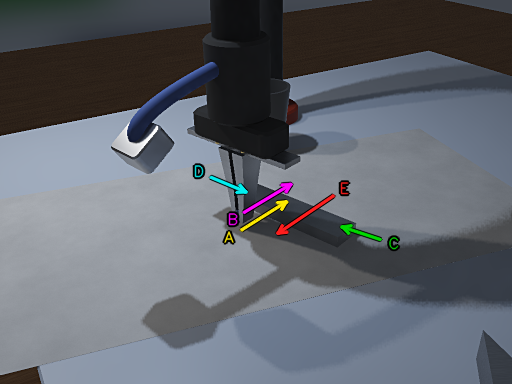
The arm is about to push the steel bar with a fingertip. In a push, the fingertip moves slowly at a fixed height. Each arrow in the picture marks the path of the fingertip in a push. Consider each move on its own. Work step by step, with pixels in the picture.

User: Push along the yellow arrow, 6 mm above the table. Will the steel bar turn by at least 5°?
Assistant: Center of mass: [290, 211]
Path: [241, 229] to [286, 201]
Looking along the push, its line passes 17 mm left of the center of mass.
Pushing on the left turns it clockwise.
Answer: Yes.

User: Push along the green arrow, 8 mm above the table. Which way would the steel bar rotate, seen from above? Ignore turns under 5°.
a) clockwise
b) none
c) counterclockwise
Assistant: Center of mass: [290, 211]
Path: [380, 239] to [342, 227]
Looking along the push, its line passes 1 mm right of the center of mass.
That leaves almost no lever to turn it.
Answer: b
